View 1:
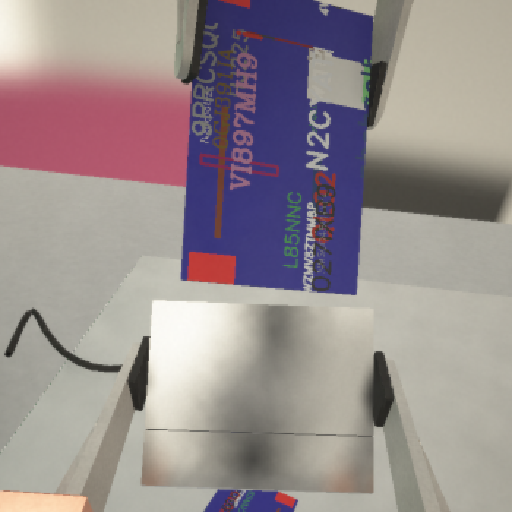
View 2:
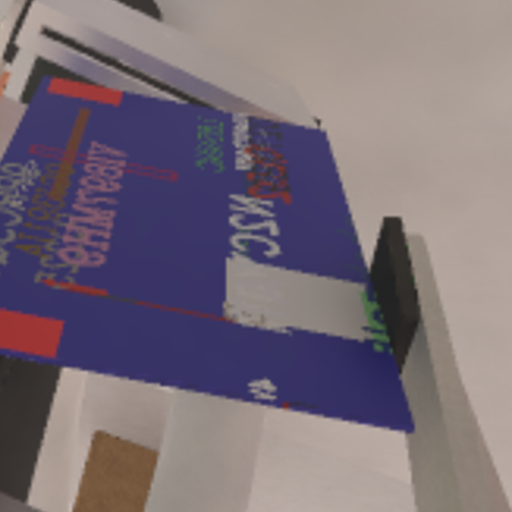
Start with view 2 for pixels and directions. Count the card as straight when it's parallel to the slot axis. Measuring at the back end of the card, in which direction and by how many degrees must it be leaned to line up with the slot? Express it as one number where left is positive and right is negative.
-2°
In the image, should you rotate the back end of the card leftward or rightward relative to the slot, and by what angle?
Rightward, 2°
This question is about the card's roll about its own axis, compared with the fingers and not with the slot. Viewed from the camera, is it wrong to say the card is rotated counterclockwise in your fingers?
Yes
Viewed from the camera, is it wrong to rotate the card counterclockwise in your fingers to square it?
No
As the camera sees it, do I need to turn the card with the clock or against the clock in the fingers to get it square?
against
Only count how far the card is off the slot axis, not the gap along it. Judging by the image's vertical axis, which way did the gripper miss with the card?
Down
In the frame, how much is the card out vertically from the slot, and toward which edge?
1.3 mm, toward the bottom edge
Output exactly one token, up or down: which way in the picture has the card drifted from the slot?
down
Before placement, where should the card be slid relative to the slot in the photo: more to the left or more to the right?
It should be slid more to the left.
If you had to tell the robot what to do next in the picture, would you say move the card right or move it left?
I'd say move it left.
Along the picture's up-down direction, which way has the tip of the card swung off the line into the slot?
Upward
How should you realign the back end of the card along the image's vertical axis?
Tilt it up
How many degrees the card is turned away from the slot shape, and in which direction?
15° counterclockwise
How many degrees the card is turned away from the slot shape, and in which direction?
15° counterclockwise
